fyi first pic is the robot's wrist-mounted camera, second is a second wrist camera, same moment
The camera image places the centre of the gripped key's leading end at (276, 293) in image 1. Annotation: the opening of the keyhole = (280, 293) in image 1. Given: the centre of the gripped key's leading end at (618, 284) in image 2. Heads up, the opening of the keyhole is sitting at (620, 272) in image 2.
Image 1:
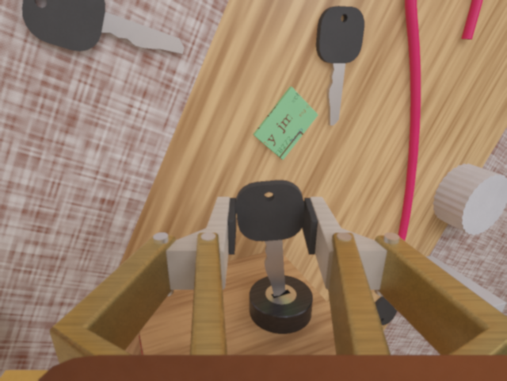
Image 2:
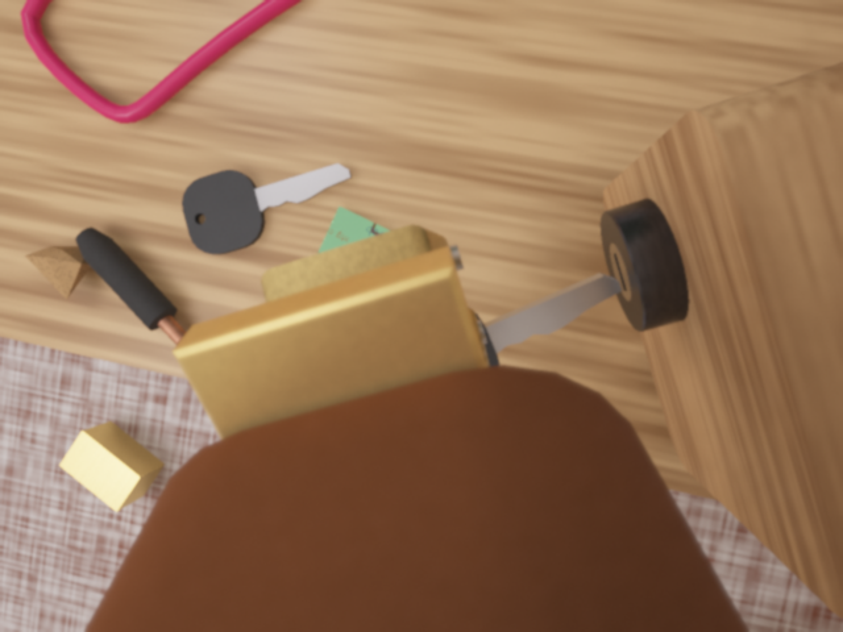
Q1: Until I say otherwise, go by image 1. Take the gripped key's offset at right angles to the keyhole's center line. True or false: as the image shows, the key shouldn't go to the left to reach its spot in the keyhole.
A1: True
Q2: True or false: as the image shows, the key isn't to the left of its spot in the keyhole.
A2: False
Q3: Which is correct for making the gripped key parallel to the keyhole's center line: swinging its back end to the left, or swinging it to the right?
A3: Right
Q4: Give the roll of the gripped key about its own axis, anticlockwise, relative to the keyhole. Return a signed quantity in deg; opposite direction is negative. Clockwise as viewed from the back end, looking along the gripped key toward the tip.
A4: -23.2
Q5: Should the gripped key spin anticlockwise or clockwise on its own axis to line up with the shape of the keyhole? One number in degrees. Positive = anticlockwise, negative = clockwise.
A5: 23.2
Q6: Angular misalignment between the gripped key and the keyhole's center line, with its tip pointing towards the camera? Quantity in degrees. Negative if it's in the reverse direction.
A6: -7.6
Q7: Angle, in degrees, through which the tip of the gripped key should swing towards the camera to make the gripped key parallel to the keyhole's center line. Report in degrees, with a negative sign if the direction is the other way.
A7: 7.6
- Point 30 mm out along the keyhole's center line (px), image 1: (282, 239)
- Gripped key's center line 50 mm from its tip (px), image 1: (269, 205)
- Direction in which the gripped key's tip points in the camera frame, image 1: [0.09, 0.85, 0.51]
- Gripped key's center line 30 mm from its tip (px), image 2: (503, 334)
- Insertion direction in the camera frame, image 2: [0.95, -0.28, -0.15]
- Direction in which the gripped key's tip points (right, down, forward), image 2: [0.91, -0.40, -0.07]
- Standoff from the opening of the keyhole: 1.4 mm
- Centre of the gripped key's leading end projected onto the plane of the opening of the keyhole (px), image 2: (624, 283)
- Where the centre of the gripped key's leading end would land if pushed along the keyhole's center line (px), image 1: (276, 296)
